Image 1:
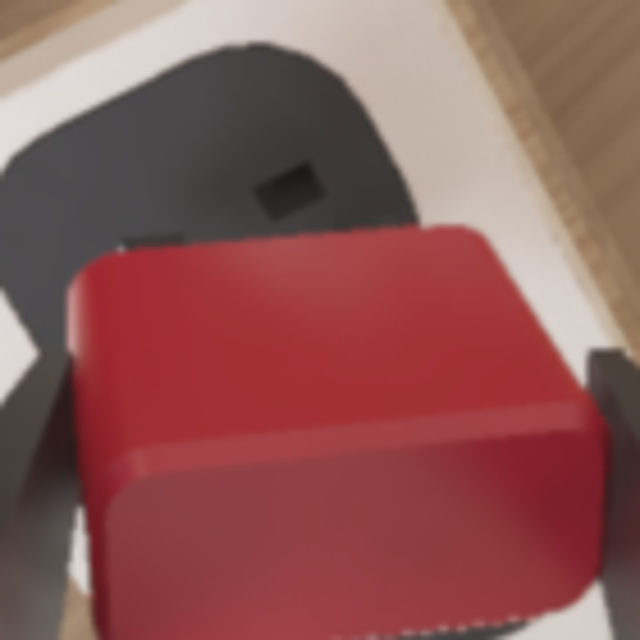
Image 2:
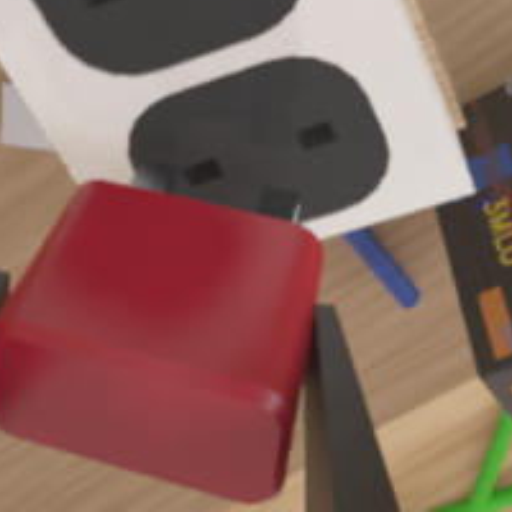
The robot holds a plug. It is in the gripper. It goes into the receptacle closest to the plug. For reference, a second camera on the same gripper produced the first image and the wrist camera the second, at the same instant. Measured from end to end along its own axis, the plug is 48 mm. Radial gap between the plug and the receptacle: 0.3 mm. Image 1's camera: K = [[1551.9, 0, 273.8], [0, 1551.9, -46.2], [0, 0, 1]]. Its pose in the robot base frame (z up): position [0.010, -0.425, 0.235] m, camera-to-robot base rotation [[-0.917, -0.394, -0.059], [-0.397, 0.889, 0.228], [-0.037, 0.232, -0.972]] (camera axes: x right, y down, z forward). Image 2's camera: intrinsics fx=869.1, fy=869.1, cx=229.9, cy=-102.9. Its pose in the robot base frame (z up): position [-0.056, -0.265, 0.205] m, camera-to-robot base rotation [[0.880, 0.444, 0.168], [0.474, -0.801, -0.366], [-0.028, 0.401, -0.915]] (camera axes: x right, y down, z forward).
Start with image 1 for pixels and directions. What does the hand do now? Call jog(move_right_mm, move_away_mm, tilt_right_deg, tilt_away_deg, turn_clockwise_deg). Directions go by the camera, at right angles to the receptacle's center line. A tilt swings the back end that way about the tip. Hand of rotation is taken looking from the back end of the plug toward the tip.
jog(-6.2, 3.0, -12, -2, -28)
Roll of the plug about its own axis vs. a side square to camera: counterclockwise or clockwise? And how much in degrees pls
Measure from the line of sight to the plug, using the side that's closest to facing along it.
clockwise, 16°
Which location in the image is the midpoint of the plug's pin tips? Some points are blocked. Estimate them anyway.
(257, 242)
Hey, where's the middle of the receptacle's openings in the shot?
(199, 236)
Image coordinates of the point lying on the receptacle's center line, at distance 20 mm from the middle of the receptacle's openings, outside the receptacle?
(182, 322)
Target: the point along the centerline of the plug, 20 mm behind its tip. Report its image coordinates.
(292, 345)
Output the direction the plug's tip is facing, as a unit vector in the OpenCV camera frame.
[-0.17, -0.30, 0.94]
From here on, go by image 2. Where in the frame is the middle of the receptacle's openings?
(258, 154)
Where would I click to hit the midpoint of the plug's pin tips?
(220, 182)
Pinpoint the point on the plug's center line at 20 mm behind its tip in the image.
(189, 262)
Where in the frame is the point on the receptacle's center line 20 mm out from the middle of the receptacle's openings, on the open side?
(258, 239)
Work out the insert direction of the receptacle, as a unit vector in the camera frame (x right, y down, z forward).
[0.03, -0.40, 0.92]
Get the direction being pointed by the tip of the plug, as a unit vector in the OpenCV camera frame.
[0.23, -0.31, 0.92]
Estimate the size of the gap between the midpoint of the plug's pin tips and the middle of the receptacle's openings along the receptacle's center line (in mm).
5.7 mm
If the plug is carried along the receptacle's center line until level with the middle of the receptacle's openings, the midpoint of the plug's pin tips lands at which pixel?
(221, 160)
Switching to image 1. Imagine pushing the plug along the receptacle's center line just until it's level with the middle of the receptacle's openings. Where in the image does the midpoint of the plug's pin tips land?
(260, 219)
